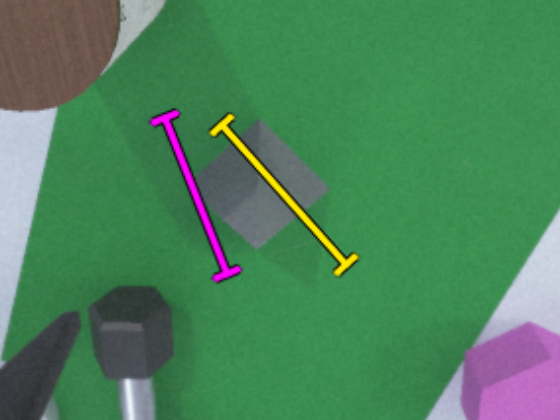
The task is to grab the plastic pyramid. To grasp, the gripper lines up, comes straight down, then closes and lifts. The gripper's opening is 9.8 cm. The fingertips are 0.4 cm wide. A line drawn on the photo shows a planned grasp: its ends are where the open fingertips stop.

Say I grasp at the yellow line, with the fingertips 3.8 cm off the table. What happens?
The fingers miss it, and close on air.
